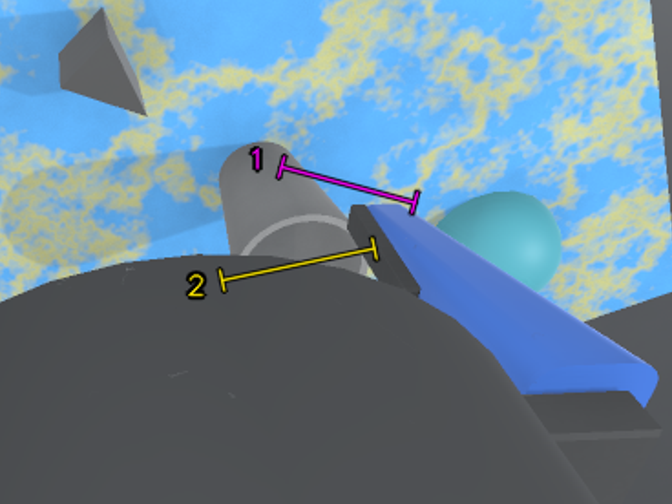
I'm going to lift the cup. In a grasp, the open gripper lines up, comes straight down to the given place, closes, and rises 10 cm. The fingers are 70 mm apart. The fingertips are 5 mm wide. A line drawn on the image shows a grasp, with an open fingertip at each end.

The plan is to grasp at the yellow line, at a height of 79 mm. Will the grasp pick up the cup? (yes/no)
yes
